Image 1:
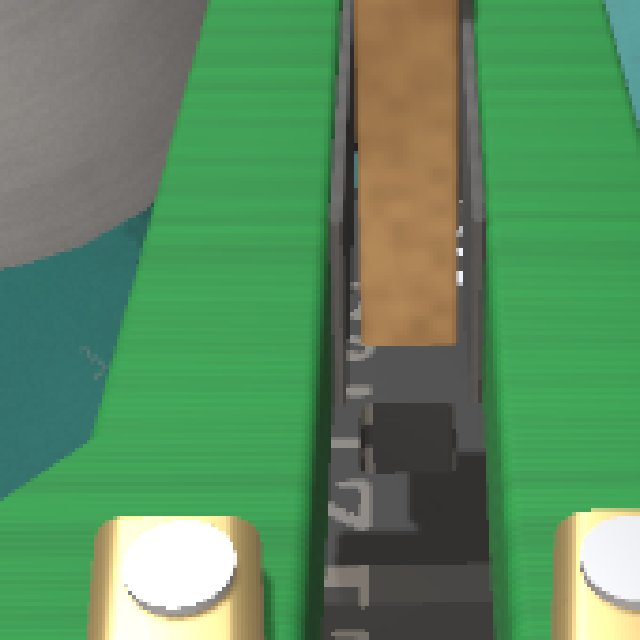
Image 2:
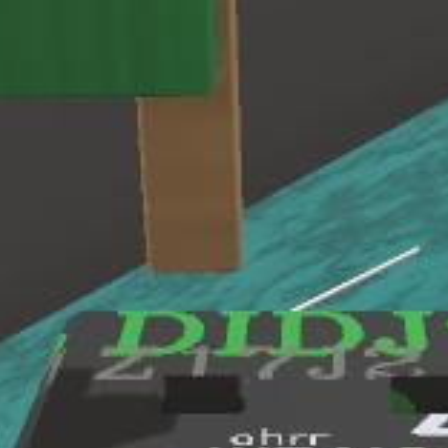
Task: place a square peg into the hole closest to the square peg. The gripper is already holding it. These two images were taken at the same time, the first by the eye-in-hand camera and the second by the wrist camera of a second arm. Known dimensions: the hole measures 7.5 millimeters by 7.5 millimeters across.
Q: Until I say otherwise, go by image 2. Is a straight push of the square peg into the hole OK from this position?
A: Yes. It's lined up and straight, so guide it straight in.
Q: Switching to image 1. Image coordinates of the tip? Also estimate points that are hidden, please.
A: [409, 316]
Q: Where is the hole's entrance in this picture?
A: [408, 437]
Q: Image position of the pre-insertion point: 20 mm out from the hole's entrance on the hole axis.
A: [407, 229]
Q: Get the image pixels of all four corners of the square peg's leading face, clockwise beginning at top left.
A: [363, 286], [455, 284], [457, 347], [361, 349]
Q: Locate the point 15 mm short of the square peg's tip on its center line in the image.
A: [408, 151]
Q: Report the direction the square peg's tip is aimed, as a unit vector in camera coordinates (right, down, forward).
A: [-0.01, 0.89, 0.47]
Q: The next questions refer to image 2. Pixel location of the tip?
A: [196, 258]
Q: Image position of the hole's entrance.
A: [201, 393]
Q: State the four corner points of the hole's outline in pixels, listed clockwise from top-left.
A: [160, 374], [248, 374], [244, 413], [150, 413]
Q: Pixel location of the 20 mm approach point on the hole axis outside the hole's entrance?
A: [191, 155]
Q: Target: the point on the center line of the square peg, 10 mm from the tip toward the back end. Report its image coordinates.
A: [190, 132]
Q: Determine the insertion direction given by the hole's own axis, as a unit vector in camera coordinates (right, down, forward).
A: [0.00, 0.89, 0.46]
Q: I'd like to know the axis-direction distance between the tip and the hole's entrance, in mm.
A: 11.9
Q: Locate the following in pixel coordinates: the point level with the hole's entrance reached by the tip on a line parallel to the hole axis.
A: [202, 394]
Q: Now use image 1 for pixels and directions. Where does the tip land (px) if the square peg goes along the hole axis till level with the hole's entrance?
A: [410, 436]
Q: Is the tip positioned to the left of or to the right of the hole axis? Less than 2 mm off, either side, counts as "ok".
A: ok
